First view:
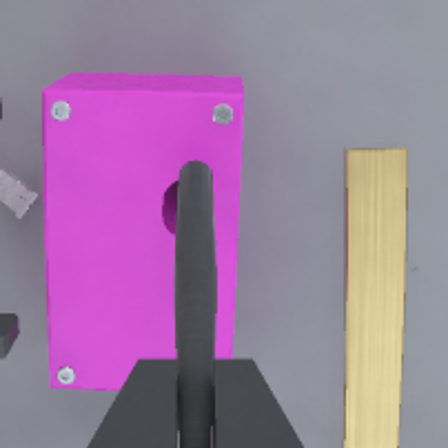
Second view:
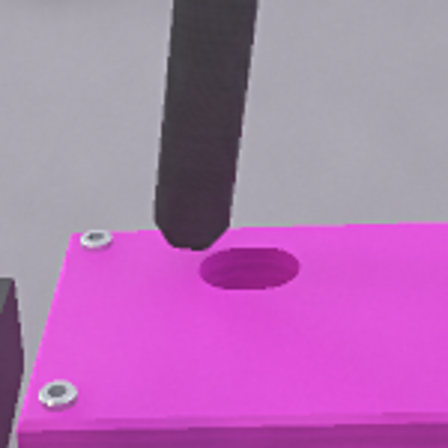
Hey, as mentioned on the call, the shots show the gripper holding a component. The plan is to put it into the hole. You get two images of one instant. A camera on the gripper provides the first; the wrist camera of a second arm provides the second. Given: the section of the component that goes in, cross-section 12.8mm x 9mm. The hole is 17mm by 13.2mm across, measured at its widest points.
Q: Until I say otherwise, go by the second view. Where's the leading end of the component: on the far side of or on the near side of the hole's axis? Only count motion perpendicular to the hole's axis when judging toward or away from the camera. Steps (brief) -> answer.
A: The second view: leading end at (189, 242), hole at (249, 268)
The first view: leading end at (195, 177), hole at (186, 208)
Let g be the gap along the axis, d the offset away from the second view's camera, and s the offset to the right in the second view
s ≈ -9.8 mm
In the second view it looks 4.9 mm out along the axis: 0.85 g + 0.53 d + 0.02 s = 4.9
In the first view it looks 0.9 mm across the axis (right is positive): 0.98 d + 0.22 s = 0.9
Solving: g = 4.1 mm, d = 3.1 mm
Answer: Far side
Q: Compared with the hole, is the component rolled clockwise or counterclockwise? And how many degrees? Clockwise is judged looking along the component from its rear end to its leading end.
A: 1° counterclockwise
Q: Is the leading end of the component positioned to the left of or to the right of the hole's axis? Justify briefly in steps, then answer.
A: Leading end at (189, 242), hole at (249, 268)
Gap along the axis ≈ 4.0 mm
Pushed straight in, it lands at (190, 262)
Its miss has a component of 58.0 px left
Scale that way ≈ 5.94 px/mm
Offset = 58.0 / 5.94 = 9.8 mm
Answer: Left
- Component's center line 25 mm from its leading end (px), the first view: (195, 215)
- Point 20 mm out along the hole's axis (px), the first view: (182, 228)
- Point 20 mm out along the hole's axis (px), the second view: (243, 161)
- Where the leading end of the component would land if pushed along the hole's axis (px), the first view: (196, 174)
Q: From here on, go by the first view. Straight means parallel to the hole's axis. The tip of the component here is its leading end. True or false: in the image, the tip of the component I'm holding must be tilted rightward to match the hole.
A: True
